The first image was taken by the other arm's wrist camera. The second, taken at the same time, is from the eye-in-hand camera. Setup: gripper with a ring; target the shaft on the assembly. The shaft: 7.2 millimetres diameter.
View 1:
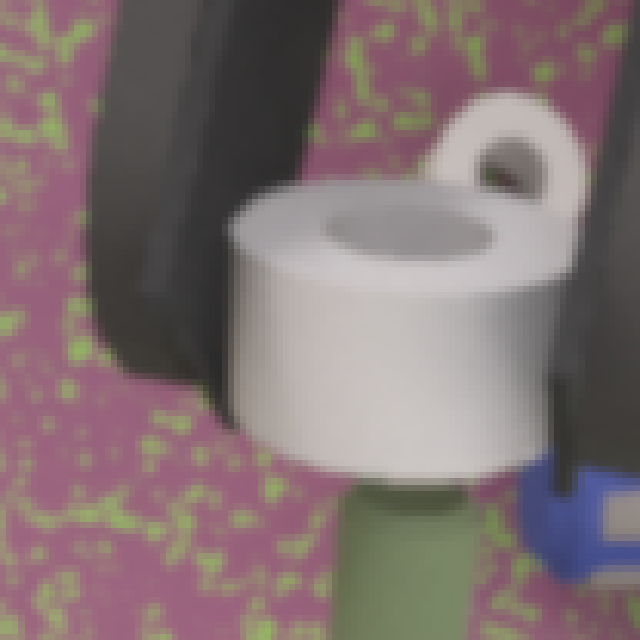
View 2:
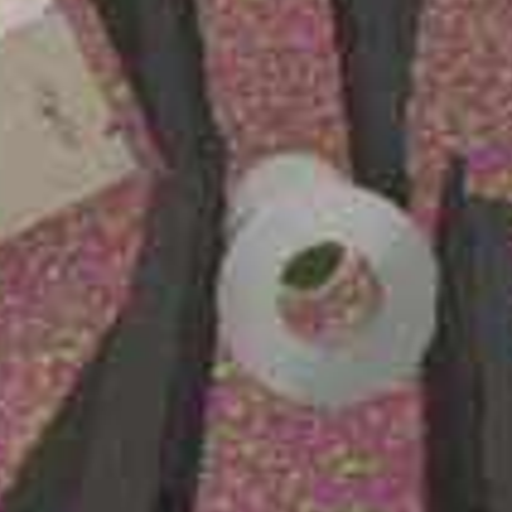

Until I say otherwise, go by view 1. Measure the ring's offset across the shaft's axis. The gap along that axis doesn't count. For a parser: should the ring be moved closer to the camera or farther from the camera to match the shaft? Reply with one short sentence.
It should be moved closer to the camera.
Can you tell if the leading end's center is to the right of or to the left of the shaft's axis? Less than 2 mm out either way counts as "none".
none
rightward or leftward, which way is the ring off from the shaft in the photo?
leftward
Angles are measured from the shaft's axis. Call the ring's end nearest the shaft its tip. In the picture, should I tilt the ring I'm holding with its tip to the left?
Yes
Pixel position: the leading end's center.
(399, 411)
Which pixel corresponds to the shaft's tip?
(412, 491)
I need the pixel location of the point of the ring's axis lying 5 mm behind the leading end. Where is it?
(405, 309)
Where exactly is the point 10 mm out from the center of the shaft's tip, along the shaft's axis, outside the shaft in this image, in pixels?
(433, 285)
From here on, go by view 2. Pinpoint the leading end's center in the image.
(320, 284)
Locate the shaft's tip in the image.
(303, 247)
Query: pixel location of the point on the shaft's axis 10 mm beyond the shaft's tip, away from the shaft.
(306, 257)
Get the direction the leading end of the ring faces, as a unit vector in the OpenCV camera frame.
[-0.09, -0.09, 0.99]
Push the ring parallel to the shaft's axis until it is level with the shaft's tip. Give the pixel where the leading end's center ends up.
(319, 281)
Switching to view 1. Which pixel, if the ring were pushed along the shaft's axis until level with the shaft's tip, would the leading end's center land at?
(394, 464)
